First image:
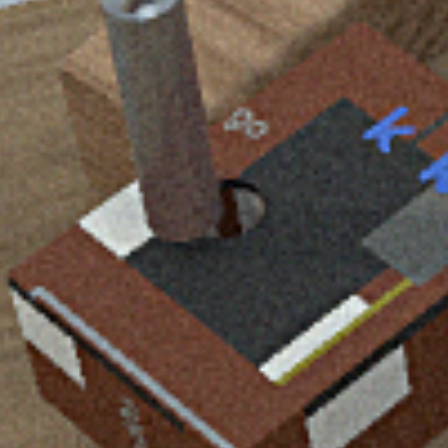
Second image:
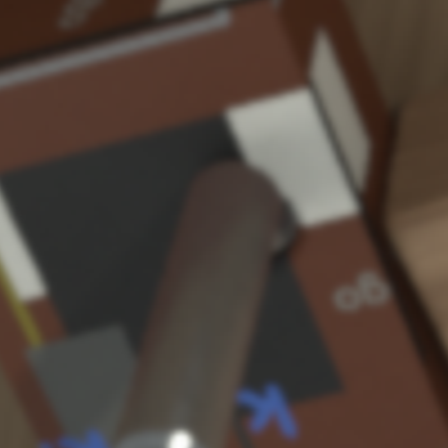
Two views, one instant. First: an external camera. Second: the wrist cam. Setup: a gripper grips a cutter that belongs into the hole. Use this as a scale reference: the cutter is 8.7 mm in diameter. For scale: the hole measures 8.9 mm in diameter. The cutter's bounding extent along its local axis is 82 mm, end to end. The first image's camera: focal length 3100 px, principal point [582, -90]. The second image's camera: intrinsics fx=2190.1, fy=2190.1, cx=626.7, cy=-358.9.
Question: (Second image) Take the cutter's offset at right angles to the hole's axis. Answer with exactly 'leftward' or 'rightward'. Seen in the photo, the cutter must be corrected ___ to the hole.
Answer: rightward

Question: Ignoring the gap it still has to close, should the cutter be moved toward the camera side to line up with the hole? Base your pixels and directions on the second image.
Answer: No

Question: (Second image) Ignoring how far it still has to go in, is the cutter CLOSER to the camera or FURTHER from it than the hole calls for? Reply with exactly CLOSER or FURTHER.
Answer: CLOSER

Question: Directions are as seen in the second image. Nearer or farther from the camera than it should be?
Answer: nearer
